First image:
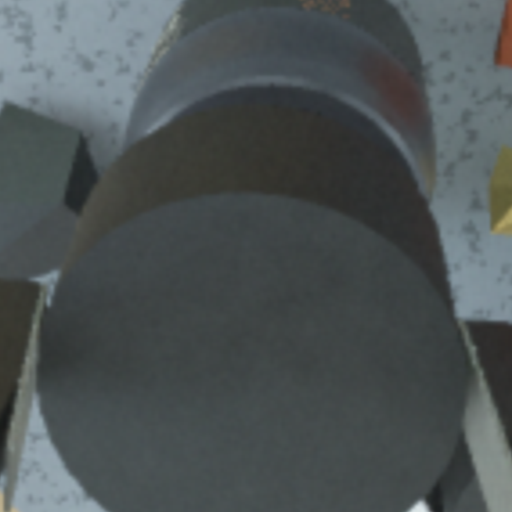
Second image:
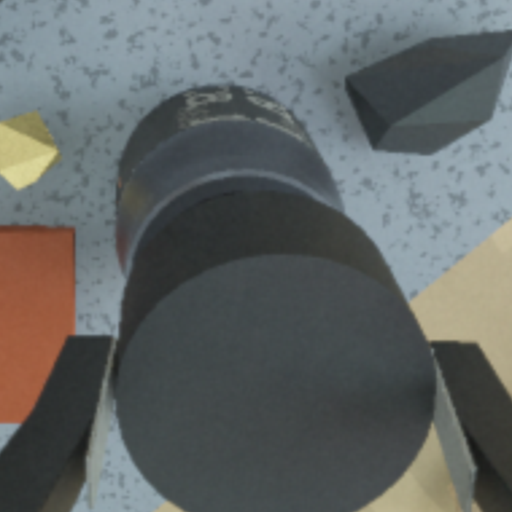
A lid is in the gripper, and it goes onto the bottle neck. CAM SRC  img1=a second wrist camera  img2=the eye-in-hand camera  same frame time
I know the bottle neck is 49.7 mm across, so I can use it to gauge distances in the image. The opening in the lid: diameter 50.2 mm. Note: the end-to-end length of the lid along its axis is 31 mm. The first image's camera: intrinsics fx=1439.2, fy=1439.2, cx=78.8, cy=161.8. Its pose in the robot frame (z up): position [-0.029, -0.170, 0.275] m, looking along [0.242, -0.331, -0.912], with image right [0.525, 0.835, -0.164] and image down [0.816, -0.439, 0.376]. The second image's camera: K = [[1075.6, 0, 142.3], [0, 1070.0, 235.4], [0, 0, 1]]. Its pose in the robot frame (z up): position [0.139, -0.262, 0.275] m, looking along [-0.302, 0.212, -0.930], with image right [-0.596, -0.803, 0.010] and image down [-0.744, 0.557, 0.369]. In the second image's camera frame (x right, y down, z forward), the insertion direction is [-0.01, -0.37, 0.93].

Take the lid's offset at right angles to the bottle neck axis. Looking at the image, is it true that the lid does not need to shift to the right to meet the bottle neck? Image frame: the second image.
Yes
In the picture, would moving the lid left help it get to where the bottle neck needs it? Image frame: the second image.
Yes
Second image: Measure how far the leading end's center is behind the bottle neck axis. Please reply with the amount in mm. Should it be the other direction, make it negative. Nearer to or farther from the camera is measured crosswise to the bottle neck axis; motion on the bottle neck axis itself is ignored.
0.4
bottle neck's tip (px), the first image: (270, 225)
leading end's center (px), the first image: (255, 277)
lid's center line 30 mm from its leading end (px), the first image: (246, 383)
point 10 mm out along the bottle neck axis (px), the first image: (268, 252)
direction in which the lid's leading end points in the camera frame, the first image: [0.15, -0.38, 0.91]
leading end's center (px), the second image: (258, 320)
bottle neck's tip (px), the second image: (241, 280)
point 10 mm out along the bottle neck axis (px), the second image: (246, 300)
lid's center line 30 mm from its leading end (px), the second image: (275, 397)
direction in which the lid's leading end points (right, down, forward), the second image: [0.00, -0.37, 0.93]
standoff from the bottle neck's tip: 19.2 mm
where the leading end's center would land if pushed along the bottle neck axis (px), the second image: (248, 280)
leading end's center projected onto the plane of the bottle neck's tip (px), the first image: (261, 223)
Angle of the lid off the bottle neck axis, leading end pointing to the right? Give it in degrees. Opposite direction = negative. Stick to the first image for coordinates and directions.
-1
